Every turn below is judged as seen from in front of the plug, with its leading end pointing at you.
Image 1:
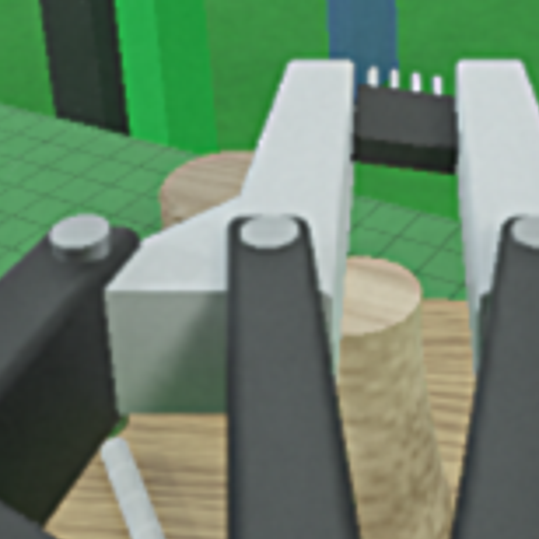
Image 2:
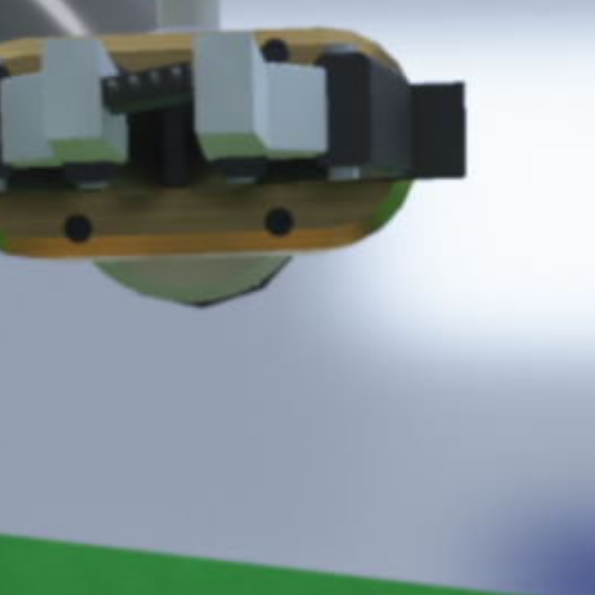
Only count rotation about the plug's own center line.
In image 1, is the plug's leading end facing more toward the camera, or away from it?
Away

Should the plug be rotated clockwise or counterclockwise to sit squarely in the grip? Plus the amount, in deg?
Clockwise, 9°
